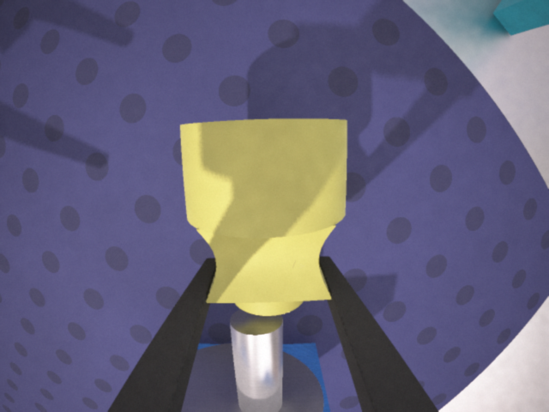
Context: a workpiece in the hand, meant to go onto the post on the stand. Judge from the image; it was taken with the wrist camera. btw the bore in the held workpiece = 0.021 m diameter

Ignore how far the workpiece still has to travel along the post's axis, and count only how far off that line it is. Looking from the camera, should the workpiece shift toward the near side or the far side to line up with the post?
Near side

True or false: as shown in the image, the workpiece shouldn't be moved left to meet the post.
False
